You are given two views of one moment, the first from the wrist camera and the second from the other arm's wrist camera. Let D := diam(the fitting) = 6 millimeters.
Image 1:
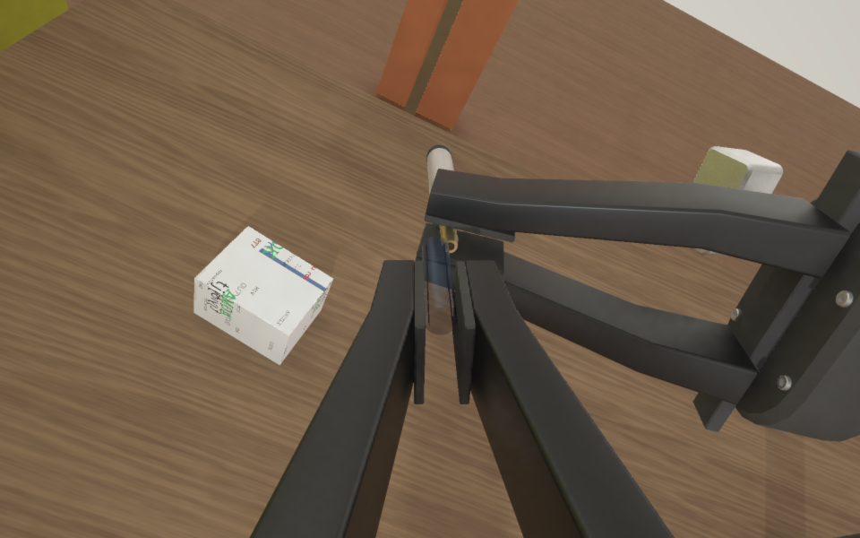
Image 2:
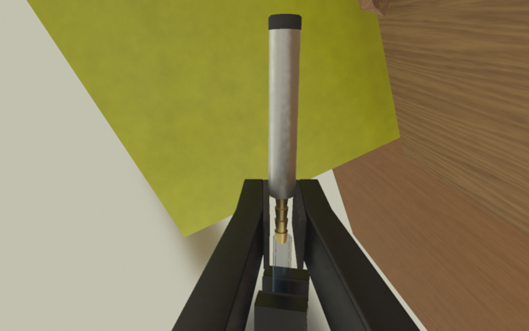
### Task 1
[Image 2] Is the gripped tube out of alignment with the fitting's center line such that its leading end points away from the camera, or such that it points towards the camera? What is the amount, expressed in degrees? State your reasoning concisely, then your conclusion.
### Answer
Leading end at [282, 236]
30 mm back along its center line: [281, 290]
If it were straight, that would be at [281, 290]
The difference has a component of 0.0 px towards the camera
At about 1.38 px/mm, that's 0.0 / 1.38 = 0.0 mm
Its back end leans asin(0.0 / 30) = 0° that way
=> 0 degrees
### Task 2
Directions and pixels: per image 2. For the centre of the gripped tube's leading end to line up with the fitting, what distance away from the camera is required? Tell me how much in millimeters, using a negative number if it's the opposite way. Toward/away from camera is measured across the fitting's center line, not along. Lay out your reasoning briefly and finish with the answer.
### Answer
Image 2: leading end at [282, 236], fitting at [280, 241]
Image 1: leading end at [435, 247], fitting at [450, 246]
Let g be the gap along the axis, d the offset away from image 2's camera, and s the offset to the right in image 2
s ≈ 0.7 mm
In image 2 it looks -2.0 mm out along the axis: 0.85 g - 0.52 d = -2.0
In image 1 it looks -4.8 mm across the axis (right is positive): -0.96 d - 0.27 s = -4.8
Solving: g = 0.6 mm, d = 4.8 mm
=> -4.8
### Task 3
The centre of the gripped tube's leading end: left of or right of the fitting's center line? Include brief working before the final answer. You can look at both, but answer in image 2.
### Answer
Leading end at [282, 236], fitting at [280, 241]
Gap along the axis ≈ 0.7 mm
Pushed straight on, it lands at [282, 235]
Its miss has a component of 1.5 px right
Scale that way ≈ 2.2 px/mm
Offset = 1.5 / 2.2 = 0.7 mm
=> right
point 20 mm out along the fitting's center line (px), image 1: [454, 278]
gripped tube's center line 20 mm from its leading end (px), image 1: [437, 279]
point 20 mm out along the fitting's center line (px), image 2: [280, 278]
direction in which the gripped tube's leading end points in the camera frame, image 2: [0.00, -0.95, -0.32]
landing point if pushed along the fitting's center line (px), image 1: [435, 246]
